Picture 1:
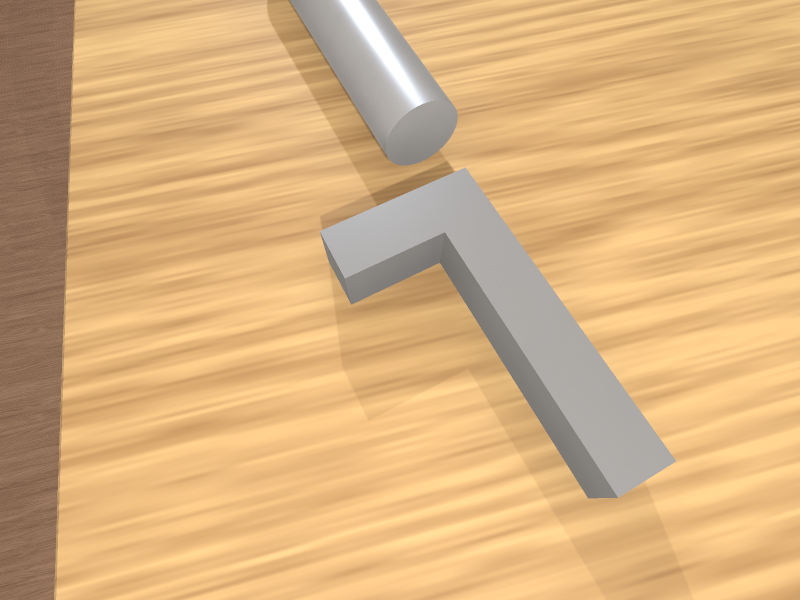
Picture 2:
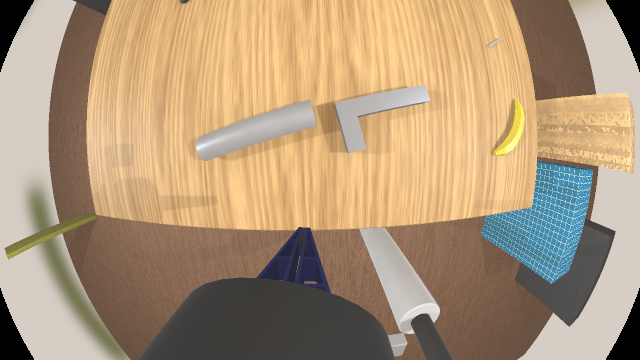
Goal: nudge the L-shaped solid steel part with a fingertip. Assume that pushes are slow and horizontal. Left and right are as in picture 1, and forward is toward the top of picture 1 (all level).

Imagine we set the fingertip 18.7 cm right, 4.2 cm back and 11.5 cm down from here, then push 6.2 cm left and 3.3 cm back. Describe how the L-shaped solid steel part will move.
It slides, and turns clockwise by about 30° (seen from above).
